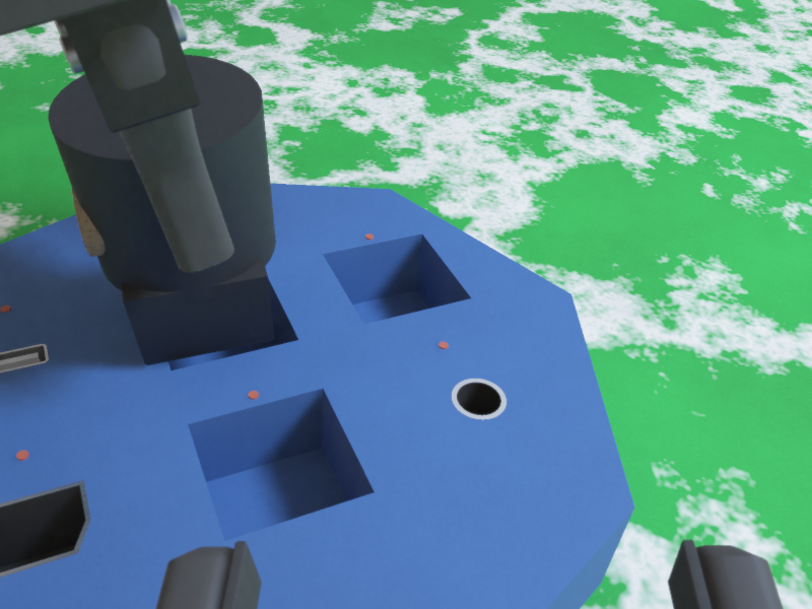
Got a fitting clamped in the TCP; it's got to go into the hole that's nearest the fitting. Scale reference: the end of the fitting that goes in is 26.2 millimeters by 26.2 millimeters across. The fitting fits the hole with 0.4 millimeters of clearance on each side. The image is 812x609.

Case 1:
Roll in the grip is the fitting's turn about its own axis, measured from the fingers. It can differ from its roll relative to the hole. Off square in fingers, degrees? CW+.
+7°

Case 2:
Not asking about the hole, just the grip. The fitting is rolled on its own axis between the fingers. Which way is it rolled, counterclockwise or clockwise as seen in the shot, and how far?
Clockwise, 7°

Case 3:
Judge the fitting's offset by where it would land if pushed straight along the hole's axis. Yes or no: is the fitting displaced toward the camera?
Yes

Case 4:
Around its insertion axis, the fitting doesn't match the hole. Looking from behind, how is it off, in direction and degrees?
Clockwise by 7°

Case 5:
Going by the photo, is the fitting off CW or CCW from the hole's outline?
It's off 7° CW.

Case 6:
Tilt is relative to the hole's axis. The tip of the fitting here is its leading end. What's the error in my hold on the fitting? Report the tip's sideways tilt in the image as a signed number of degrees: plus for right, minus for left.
3°

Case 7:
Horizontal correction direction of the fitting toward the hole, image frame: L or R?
R

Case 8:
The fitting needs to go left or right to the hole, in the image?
Right

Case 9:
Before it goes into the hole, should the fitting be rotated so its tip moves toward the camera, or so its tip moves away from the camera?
It should be rotated so its tip moves toward the camera.

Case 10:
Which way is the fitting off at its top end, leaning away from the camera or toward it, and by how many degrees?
Toward the camera, 11°

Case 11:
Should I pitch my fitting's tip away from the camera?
No.
